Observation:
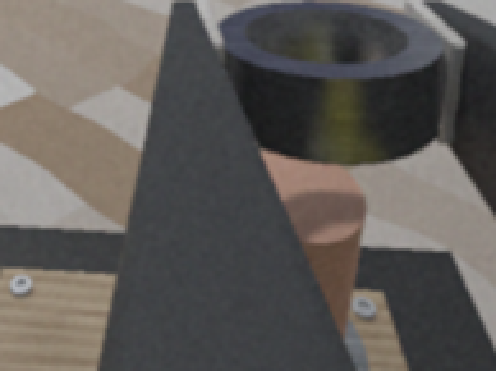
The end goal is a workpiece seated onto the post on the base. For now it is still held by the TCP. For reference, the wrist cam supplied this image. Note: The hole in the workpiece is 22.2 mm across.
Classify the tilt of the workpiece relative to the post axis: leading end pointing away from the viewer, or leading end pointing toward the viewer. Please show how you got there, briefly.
If it were straight, the workpiece would be seen about 54° from end-on
It's seen about 64° from end-on
Its top leans 64 - 54 = 10° away from the viewer, so its leading end points toward the viewer
Final answer: Toward
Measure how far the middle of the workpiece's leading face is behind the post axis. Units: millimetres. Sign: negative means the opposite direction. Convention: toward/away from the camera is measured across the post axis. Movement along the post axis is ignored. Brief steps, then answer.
Leading end at (323, 111), post at (299, 192)
Gap along the axis ≈ 21.4 mm
Pushed straight on, it lands at (307, 225)
Its miss has a component of 29.9 px toward the viewer
Scale that way ≈ 4.5 px/mm
Offset = 29.9 / 4.5 = 6.6 mm
Final answer: -6.6
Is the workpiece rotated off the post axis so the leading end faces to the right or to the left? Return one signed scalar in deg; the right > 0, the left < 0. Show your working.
Leading end at (323, 111)
10 mm back along its center line: (324, 45)
If it were straight, that would be at (331, 51)
The difference has a component of 8.2 px to the left
At about 7.52 px/mm, that's 8.2 / 7.52 = 1.1 mm
Its top leans asin(1.1 / 10) = 6° that way, so its leading end points to the right
Final answer: 6
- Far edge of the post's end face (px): (305, 151)
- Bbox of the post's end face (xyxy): [235, 149, 366, 243]
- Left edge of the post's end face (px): (236, 177)
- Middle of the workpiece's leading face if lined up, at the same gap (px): (313, 82)
